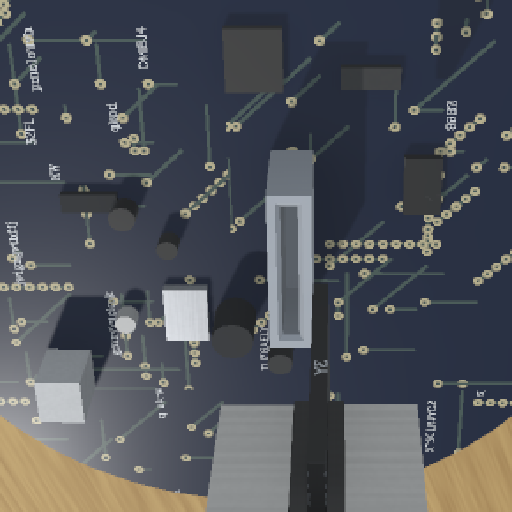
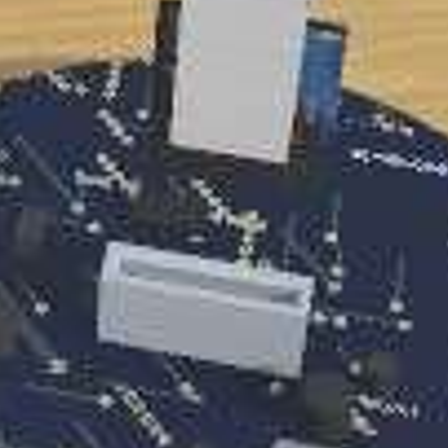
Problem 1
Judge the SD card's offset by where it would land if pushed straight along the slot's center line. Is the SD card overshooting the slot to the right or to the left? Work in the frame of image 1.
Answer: right
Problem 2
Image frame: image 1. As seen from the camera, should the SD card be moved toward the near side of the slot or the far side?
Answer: near
